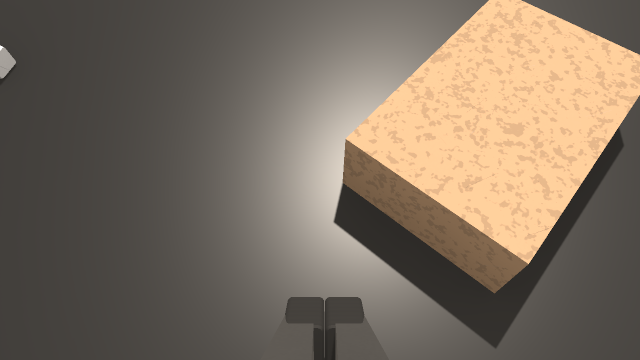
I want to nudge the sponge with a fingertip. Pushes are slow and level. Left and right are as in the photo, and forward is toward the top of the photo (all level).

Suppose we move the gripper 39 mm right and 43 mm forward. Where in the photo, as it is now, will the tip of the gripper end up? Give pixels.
[443, 190]

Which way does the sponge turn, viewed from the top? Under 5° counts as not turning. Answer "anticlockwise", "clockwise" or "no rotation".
no rotation
